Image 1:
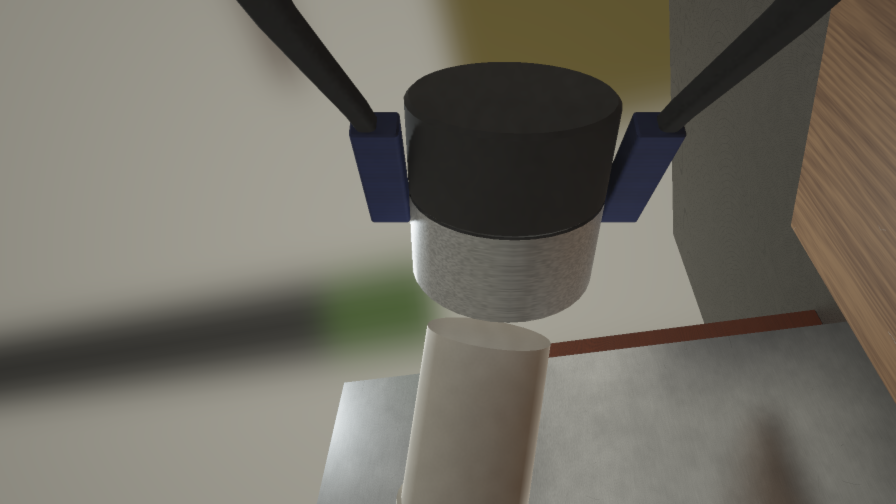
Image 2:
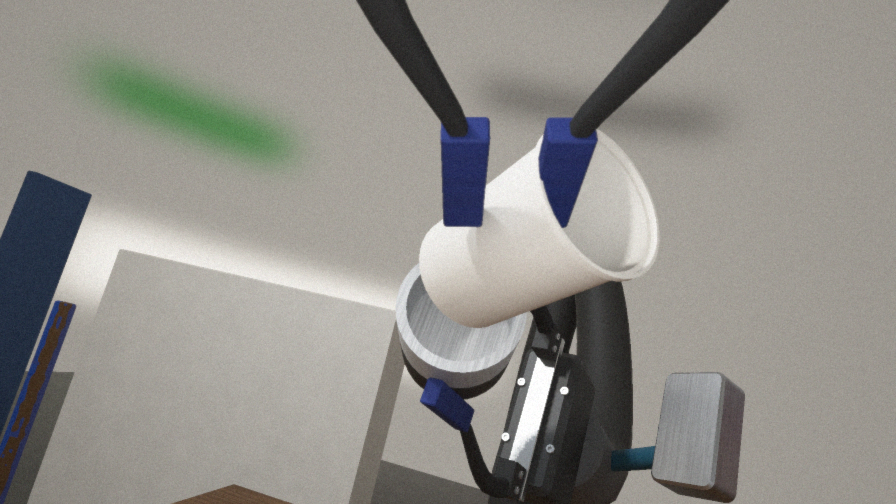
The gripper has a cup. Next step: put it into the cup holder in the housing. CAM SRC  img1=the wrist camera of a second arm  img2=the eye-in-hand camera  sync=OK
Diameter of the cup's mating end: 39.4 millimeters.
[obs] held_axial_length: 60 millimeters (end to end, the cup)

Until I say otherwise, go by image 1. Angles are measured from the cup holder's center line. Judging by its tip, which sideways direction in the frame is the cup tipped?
Right
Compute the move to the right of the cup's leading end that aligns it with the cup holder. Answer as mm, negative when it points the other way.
2
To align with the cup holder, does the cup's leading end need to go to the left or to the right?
Right
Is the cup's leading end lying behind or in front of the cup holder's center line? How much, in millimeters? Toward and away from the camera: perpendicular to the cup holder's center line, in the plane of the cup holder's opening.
1 mm in front
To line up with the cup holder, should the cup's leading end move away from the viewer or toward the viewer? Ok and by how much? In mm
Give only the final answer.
1 mm away
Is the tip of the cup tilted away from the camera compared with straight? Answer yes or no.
yes
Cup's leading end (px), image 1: (488, 332)
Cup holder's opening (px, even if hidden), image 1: (500, 262)
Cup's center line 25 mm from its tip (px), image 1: (477, 407)
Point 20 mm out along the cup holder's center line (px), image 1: (497, 314)
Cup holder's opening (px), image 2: (461, 307)
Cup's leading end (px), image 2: (468, 271)
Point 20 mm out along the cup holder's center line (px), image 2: (464, 286)
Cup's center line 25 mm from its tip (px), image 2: (516, 245)
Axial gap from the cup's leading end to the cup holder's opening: 28 mm
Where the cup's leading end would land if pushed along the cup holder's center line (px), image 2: (464, 302)
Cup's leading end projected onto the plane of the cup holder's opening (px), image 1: (492, 263)
